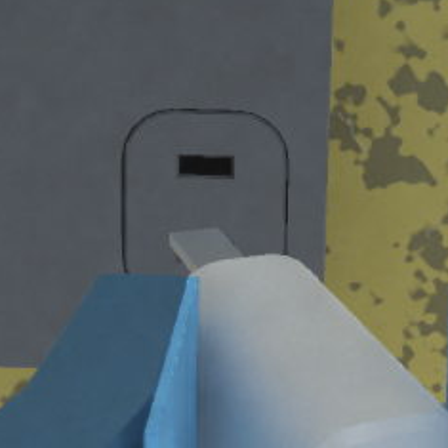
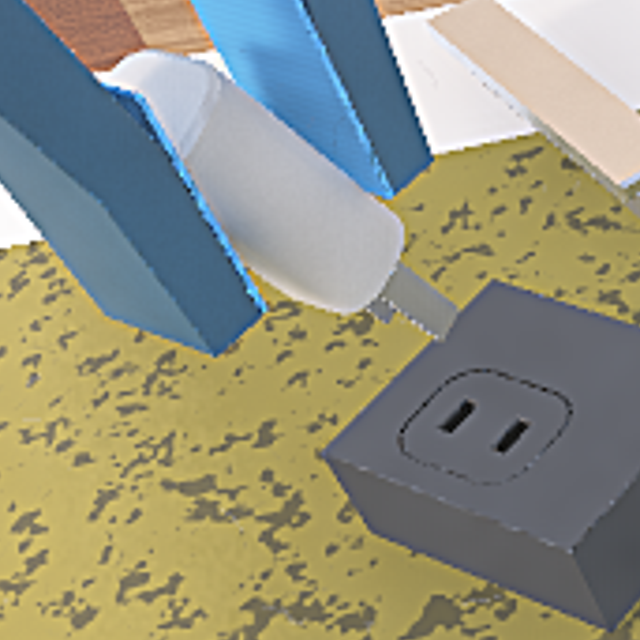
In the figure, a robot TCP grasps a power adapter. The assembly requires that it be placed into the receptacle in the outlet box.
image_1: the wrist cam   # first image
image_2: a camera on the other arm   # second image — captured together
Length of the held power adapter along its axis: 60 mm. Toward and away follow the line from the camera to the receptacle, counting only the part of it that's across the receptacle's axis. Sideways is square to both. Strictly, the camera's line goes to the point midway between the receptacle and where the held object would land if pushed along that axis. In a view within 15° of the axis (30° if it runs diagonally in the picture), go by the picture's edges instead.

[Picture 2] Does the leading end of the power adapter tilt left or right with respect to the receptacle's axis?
right

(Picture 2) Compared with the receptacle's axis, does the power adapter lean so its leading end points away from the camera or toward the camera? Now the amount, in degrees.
away, 10 deg

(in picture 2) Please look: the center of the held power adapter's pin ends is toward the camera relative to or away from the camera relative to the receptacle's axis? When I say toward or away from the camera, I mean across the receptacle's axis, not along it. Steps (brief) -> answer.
Picture 2: leading end at [422, 316], receptacle at [485, 425]
Picture 1: leading end at [192, 282], receptacle at [204, 209]
Let g be the gap along the axis, d the offset away from picture 2's camera, and s the offset to the right in picture 2
s ≈ -1.0 mm
In picture 2 it looks 20.2 mm out along the axis: 0.77 g + 0.64 d = 20.2
In picture 1 it looks 9.2 mm out along the axis: 0.32 g + 0.89 d - 0.32 s = 9.2
Solving: g = 25.6 mm, d = 0.8 mm
So: away
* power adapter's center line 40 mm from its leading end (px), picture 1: [307, 431]
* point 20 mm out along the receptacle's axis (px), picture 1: [193, 257]
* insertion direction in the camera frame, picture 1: [-0.01, -0.22, 0.97]
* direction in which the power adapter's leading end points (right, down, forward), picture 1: [-0.37, -0.26, 0.89]
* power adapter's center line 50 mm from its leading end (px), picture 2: [199, 148]
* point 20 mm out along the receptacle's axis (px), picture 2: [442, 341]
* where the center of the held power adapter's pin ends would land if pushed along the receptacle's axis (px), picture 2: [478, 424]
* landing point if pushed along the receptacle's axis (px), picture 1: [207, 218]

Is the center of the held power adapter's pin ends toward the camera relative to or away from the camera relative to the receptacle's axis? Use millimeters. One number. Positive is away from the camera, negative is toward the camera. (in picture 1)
1.2
